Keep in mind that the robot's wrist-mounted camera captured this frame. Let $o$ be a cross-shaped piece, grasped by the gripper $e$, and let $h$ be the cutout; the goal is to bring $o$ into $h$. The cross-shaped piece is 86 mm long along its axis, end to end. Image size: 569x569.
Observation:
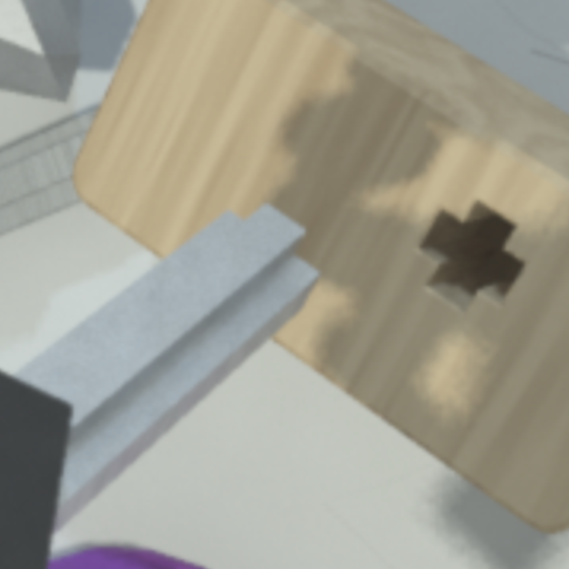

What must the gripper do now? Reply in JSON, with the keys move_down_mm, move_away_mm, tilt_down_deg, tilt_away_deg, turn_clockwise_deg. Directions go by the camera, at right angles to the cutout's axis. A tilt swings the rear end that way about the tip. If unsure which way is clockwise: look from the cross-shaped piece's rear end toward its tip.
{"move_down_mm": 5.5, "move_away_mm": -5.4, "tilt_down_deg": -16, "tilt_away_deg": -6, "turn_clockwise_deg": -4}
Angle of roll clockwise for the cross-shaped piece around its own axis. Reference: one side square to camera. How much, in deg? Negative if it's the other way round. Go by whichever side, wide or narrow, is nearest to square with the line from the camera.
-19
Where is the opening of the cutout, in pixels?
(469, 256)
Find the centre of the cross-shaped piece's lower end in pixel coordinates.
(265, 259)
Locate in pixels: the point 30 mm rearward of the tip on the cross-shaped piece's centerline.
(121, 380)
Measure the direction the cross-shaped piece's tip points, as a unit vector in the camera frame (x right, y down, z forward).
[0.49, -0.44, 0.75]
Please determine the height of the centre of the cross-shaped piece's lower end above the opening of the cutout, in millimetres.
45 mm
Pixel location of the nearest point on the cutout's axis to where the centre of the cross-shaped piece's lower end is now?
(319, 297)
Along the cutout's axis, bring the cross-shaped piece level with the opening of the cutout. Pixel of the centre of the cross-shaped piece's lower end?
(423, 224)
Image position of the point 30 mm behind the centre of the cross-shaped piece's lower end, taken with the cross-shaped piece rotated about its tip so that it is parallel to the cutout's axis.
(118, 291)
